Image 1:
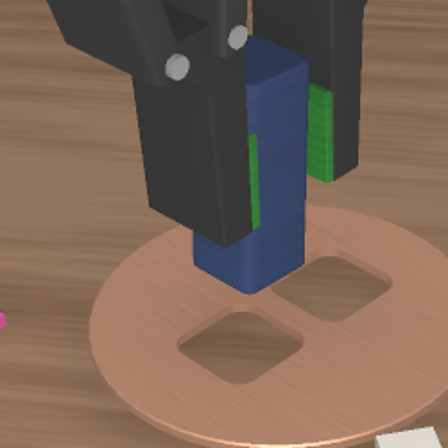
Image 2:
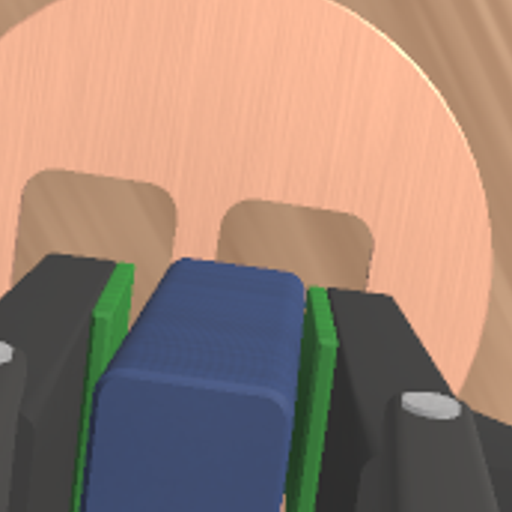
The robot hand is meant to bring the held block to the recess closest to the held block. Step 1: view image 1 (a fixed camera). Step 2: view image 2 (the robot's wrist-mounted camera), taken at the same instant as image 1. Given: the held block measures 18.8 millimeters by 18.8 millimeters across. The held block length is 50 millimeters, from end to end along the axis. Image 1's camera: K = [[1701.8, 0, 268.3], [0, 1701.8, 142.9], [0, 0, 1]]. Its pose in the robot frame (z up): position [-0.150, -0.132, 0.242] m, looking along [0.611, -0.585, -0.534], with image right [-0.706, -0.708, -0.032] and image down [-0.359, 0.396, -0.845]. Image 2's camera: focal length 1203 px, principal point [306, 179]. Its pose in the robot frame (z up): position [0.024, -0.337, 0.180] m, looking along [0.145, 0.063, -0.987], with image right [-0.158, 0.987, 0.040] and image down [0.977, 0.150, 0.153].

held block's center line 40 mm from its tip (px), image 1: [249, 101]
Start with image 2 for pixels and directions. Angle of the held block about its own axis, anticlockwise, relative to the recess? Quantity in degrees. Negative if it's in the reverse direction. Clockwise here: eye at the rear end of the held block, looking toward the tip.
1
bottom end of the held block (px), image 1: [248, 264]
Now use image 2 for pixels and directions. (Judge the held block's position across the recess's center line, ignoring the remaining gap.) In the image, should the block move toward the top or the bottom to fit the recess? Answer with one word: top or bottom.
top
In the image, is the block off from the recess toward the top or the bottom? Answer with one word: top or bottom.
bottom
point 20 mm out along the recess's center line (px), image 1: [236, 268]
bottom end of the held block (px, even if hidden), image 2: [229, 331]
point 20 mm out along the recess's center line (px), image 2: [294, 318]
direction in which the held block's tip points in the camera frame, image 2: [0.02, -0.14, 0.99]
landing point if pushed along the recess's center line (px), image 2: [231, 304]
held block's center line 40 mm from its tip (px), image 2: [195, 439]
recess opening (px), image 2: [290, 281]
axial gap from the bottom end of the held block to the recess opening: 14.3 mm
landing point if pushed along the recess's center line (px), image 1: [251, 316]
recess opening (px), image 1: [240, 342]
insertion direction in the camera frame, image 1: [0.03, 0.85, 0.53]
